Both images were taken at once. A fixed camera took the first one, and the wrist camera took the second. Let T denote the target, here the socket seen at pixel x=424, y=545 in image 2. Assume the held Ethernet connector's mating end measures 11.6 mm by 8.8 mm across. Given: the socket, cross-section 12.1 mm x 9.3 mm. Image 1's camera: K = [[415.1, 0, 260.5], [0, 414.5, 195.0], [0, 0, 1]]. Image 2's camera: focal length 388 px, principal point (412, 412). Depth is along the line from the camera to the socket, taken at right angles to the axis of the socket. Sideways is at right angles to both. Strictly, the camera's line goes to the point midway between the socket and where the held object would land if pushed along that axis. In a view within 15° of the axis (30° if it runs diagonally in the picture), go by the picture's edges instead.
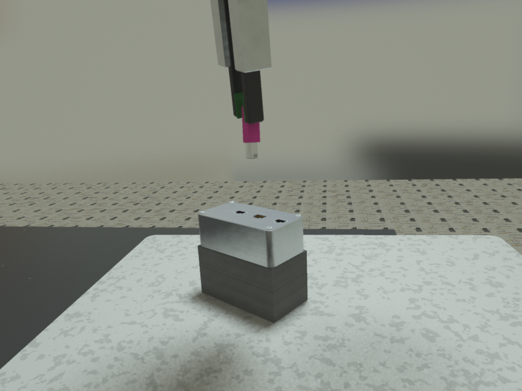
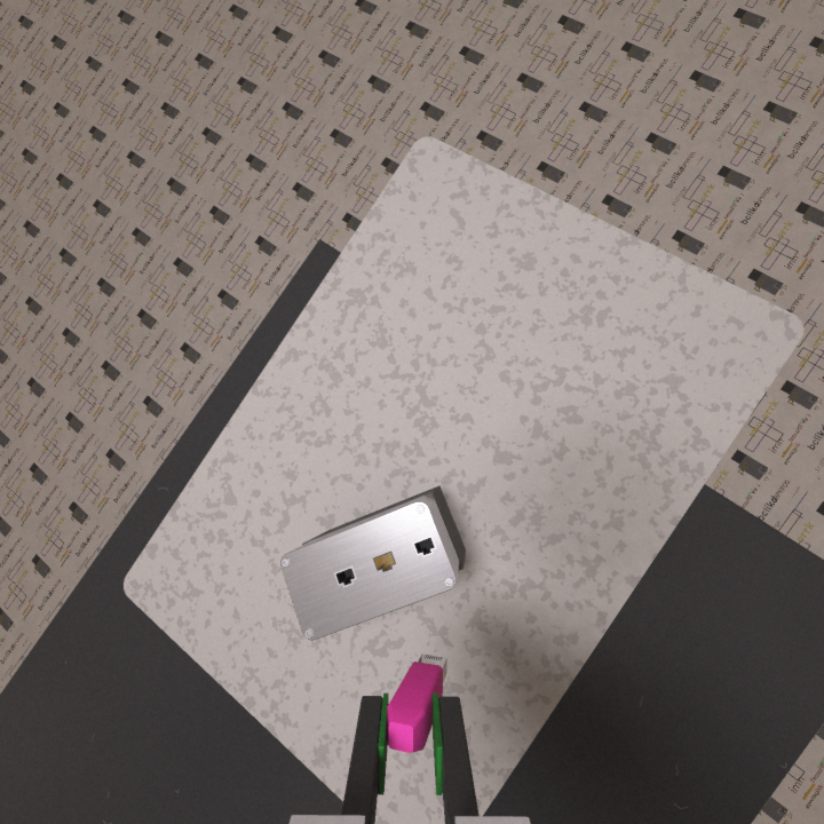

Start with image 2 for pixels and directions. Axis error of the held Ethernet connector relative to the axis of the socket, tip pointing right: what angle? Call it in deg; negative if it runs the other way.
6
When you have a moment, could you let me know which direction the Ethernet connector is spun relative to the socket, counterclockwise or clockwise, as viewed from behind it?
Clockwise
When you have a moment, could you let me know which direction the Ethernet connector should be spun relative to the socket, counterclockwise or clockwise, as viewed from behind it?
Counterclockwise
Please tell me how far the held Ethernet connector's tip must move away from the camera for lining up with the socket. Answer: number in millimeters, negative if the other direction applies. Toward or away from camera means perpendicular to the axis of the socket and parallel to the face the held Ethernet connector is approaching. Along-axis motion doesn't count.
-29
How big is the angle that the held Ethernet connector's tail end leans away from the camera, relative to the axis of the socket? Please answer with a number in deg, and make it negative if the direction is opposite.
-1
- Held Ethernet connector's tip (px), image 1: (252, 158)
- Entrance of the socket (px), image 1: (280, 220)
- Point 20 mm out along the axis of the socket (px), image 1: (279, 202)
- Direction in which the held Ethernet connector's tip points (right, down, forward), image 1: [0.04, 0.99, 0.14]
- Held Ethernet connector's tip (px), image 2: (434, 663)
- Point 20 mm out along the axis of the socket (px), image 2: (420, 553)
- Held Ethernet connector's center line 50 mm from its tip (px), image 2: (403, 730)
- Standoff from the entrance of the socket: 73 mm
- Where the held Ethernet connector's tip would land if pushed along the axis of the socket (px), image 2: (446, 603)
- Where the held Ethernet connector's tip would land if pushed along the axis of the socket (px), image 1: (256, 231)
